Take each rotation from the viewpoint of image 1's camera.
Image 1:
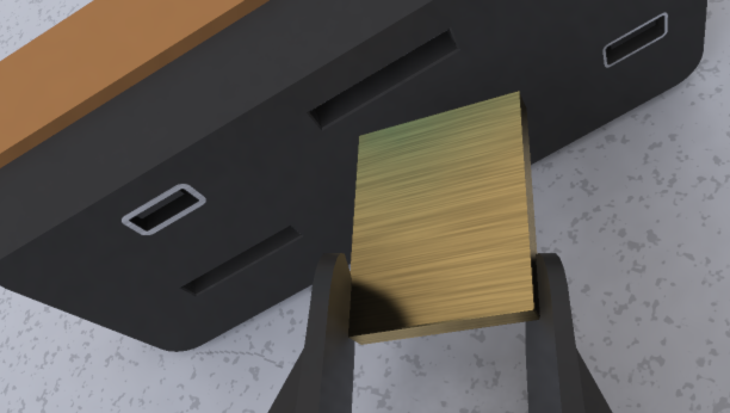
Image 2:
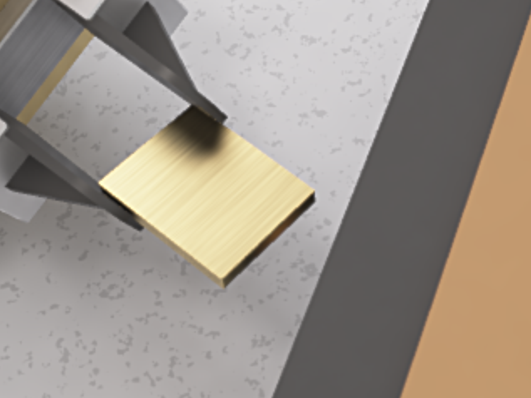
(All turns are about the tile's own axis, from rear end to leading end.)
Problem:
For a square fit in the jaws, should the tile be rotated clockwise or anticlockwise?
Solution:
Clockwise

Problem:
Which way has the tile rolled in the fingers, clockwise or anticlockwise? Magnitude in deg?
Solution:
23° anticlockwise

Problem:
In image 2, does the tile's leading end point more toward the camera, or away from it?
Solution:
Toward
